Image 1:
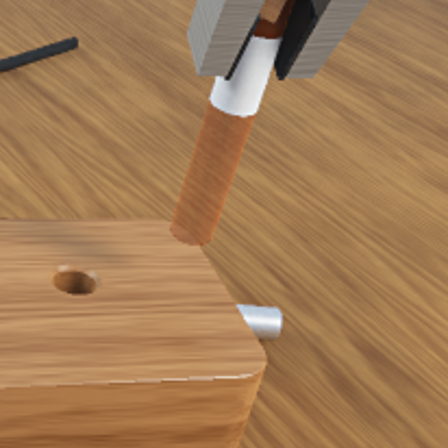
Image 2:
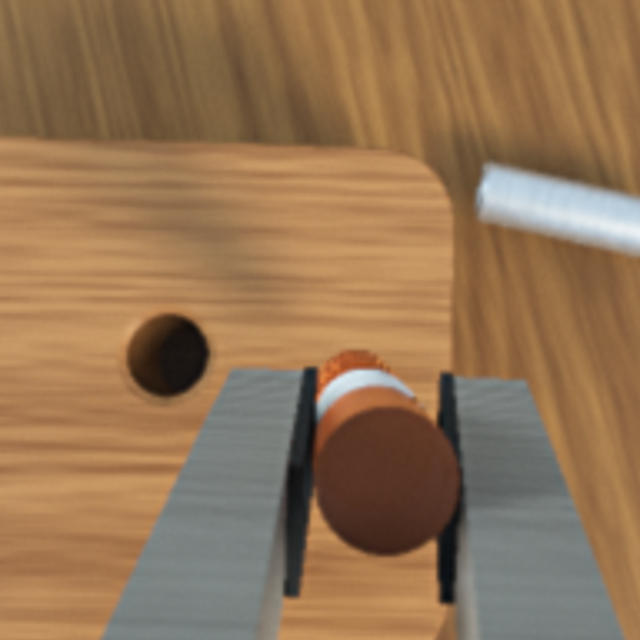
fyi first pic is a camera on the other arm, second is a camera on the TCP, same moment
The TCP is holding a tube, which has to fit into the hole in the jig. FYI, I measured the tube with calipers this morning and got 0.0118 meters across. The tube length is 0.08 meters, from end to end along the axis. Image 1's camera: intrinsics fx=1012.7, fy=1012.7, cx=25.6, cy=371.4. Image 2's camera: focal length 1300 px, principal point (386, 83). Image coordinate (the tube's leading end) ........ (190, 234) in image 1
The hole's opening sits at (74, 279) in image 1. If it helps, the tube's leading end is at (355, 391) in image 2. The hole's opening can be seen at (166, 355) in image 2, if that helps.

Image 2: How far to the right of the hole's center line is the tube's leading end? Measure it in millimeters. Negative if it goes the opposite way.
29.1
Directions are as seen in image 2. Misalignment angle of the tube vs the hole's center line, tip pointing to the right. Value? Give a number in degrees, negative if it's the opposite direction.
-2
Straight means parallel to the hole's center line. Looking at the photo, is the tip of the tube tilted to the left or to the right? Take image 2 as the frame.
To the left.
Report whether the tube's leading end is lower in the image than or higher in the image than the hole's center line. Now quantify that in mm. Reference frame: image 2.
lower, 5.4 mm
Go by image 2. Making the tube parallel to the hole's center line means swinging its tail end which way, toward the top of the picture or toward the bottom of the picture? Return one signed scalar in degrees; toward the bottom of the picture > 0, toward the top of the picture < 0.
-5
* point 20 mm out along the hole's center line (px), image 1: (85, 217)
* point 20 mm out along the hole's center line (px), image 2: (147, 352)
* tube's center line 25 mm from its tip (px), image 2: (361, 410)
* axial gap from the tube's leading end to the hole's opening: 17.4 mm
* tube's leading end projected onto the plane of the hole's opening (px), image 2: (354, 390)
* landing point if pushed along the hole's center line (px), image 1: (176, 286)
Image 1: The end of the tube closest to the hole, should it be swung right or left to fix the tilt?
It should be swung right.
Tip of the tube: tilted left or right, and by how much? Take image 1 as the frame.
Left by 3°
